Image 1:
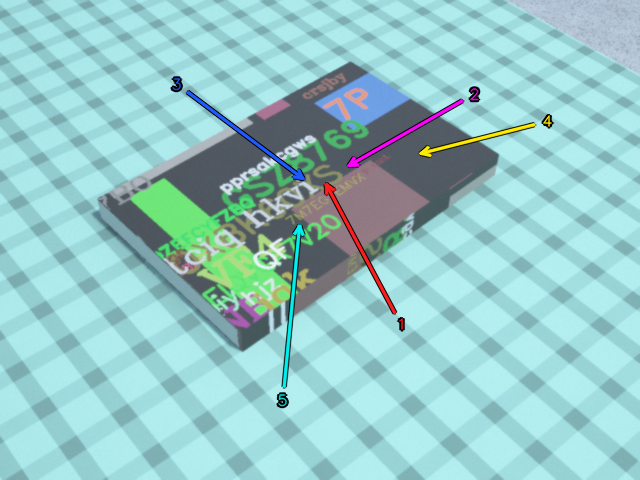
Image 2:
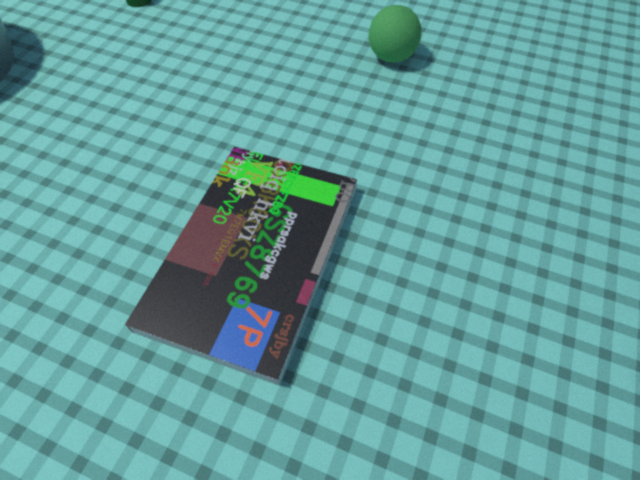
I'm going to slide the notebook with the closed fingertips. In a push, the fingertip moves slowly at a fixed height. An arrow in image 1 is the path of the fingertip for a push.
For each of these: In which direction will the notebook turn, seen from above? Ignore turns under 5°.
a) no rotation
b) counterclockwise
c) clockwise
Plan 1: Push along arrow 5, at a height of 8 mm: c
